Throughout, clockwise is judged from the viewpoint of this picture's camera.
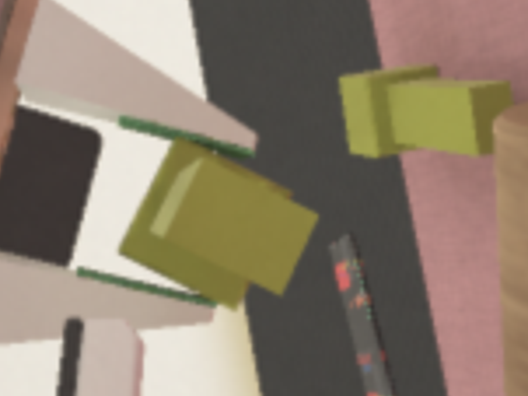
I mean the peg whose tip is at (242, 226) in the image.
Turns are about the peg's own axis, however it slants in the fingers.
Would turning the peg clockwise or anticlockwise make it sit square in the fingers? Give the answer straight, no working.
anticlockwise
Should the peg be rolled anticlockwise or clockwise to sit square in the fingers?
anticlockwise
